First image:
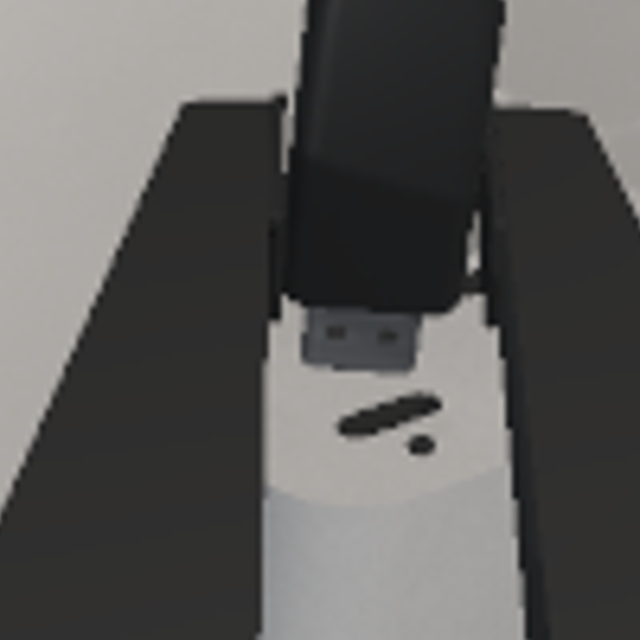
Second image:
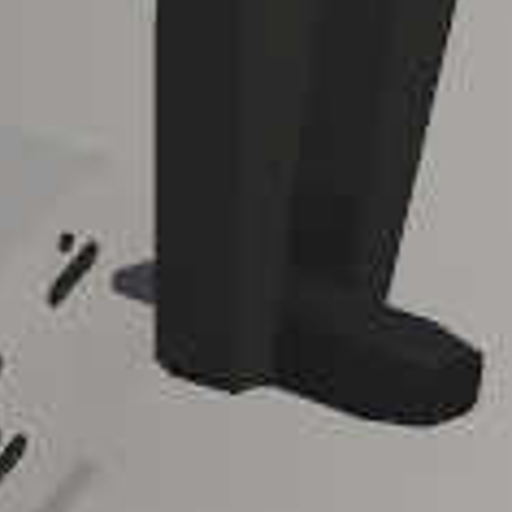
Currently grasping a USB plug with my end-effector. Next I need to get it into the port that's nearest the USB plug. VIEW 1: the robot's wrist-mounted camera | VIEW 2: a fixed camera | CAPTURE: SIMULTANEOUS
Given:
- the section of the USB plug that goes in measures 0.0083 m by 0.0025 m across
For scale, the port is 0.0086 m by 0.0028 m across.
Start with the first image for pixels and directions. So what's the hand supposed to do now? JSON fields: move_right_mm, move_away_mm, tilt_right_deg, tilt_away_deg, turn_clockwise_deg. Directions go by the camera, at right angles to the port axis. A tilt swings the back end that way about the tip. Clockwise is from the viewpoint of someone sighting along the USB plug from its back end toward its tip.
{"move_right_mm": 2.6, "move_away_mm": 1.1, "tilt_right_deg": -2, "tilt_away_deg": -1, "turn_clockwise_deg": -32}
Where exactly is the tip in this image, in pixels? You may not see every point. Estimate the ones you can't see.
(357, 363)
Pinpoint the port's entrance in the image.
(388, 415)
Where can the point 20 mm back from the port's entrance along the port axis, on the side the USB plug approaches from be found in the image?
(411, 184)
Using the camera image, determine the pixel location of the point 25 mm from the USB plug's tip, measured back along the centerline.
(398, 58)
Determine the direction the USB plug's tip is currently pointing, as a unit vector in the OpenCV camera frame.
[-0.12, 0.86, 0.49]
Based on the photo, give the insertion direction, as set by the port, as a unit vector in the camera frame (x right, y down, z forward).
[-0.09, 0.86, 0.51]
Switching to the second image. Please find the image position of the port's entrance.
(73, 273)
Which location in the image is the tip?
(136, 274)
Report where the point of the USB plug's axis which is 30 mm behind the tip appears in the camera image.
(397, 369)
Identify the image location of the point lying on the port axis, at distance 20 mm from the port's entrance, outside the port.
(250, 331)
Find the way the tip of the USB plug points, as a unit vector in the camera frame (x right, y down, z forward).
[-0.86, -0.32, 0.40]
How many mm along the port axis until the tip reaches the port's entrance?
5.2 mm
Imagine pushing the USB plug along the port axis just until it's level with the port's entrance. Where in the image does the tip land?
(90, 260)
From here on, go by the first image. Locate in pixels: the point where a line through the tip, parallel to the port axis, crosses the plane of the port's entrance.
(352, 421)
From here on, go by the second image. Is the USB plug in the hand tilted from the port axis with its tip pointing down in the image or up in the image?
up
